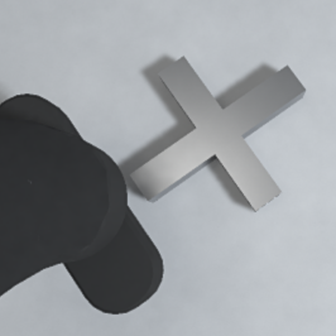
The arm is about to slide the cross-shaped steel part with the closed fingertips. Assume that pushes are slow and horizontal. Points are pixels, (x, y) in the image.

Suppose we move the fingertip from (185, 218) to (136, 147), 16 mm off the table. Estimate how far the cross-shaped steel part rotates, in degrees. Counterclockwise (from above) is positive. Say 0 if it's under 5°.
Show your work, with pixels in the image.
In the image, it goes mostly up.
The center of mass is at (219, 134).
The push's line passes left of the center of mass.
Pushing up, left of the center of mass, turns it clockwise.
Answer: -31
